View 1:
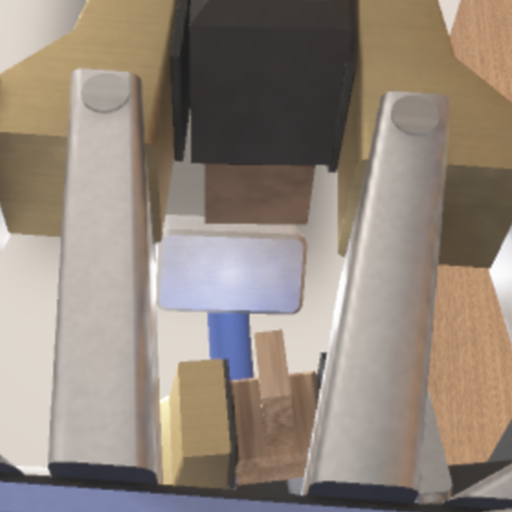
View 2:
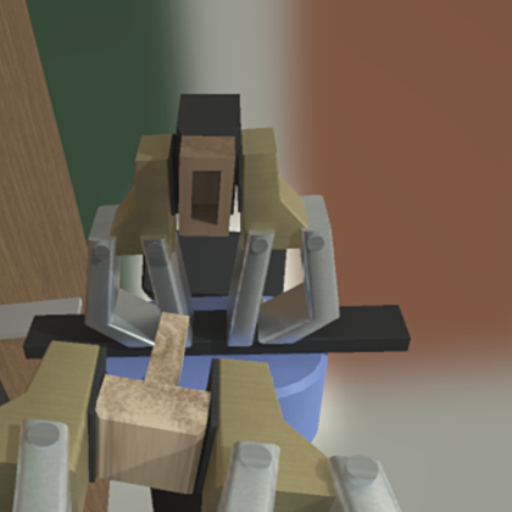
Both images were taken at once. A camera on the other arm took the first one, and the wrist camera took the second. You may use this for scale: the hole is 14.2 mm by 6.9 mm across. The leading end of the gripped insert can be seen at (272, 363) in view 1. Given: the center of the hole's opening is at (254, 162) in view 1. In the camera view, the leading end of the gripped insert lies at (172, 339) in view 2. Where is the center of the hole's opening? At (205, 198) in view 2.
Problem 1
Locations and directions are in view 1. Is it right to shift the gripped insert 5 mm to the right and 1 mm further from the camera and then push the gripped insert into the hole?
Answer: No. That move goes the wrong way. Tilt the gripped insert's rear end 5 degrees to the left, pivoting on its tip. Turn it 5 degrees anticlockwise, as seen from its rear end. Move the gripped insert 5 mm to the left and 1 mm further from the camera. Then slide it straight in.
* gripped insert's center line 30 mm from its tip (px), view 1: (278, 436)
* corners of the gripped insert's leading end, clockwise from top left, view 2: (162, 311), (189, 316), (182, 365), (157, 361)
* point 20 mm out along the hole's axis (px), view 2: (203, 242)
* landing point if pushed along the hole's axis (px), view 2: (184, 205)
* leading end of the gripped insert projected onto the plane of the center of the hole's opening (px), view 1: (293, 172)
